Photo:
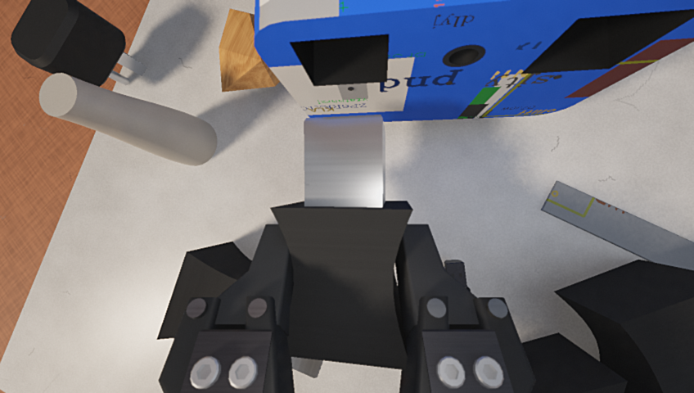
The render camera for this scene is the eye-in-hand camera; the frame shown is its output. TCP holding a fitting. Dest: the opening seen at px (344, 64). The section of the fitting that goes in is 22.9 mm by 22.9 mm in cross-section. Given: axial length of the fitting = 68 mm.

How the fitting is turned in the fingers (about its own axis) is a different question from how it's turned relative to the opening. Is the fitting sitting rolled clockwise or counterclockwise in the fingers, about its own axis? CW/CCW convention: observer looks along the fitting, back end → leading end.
counterclockwise
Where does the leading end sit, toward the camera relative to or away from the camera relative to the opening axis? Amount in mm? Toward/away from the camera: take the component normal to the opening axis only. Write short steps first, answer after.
Leading end at [348, 124], opening at [344, 64]
Gap along the axis ≈ 12.0 mm
Pushed straight in, it lands at [348, 88]
Its miss has a component of 23.3 px away from the camera
Scale that way ≈ 1.61 px/mm
Offset = 23.3 / 1.61 = 14.5 mm
=> away, 14.5 mm
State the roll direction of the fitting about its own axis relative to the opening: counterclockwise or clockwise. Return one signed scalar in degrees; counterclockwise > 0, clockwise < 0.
3
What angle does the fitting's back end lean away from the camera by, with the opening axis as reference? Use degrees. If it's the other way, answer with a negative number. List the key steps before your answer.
If it were straight, the fitting would be seen about 73° from end-on
It's seen about 78° from end-on
Its back end leans 78 - 73 = 5° away from the camera, so its leading end points toward the camera
=> 5
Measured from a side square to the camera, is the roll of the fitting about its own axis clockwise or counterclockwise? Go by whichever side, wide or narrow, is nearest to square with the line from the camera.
counterclockwise
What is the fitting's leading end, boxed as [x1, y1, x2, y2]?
[306, 114, 383, 131]
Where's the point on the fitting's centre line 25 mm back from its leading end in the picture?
[349, 200]
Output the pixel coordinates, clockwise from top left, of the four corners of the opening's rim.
[288, 42], [389, 33], [387, 82], [313, 86]
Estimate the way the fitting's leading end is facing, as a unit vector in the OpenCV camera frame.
[0.00, -1.00, -0.05]
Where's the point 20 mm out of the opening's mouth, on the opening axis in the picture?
[344, 137]
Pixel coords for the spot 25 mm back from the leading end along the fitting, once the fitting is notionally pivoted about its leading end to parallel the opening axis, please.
[348, 200]
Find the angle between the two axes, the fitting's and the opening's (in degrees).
5°
